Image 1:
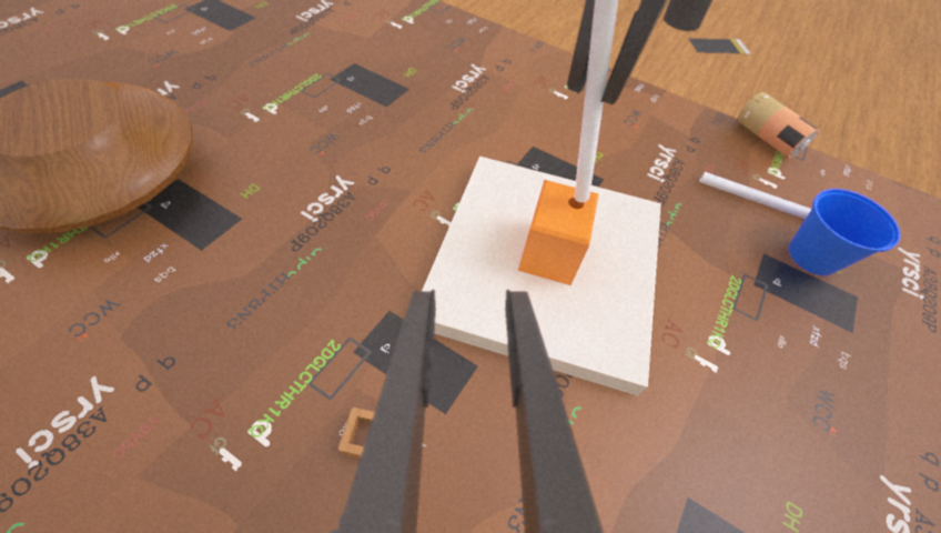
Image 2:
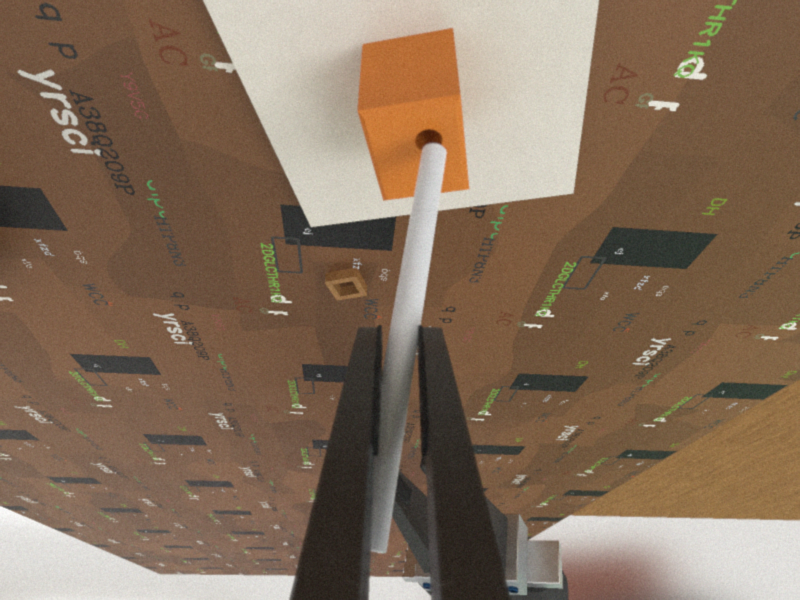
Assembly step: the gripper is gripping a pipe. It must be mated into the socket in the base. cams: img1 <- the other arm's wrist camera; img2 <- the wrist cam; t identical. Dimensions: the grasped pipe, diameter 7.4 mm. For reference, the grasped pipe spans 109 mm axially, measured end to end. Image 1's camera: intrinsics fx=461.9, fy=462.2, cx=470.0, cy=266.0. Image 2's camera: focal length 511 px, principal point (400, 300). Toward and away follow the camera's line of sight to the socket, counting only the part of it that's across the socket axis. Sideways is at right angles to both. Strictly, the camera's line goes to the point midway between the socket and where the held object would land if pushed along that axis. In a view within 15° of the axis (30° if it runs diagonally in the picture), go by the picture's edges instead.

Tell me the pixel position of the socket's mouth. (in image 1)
(576, 203)

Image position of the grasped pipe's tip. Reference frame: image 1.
(581, 196)

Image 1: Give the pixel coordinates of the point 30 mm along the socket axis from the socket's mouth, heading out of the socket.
(593, 158)

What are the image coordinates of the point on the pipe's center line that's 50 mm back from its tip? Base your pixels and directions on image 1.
(591, 116)

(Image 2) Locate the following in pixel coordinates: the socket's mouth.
(428, 140)

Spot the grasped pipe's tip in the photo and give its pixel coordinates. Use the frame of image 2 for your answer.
(434, 152)

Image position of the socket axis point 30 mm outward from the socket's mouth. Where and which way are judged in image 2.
(432, 211)

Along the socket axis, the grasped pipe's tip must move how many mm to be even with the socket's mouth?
5.4 mm

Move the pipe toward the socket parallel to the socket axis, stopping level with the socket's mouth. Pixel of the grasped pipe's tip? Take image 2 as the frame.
(433, 140)

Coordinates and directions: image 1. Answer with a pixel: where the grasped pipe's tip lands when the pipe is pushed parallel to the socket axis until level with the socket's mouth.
(578, 204)

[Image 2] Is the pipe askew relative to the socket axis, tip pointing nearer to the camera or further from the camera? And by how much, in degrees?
nearer, 6 deg
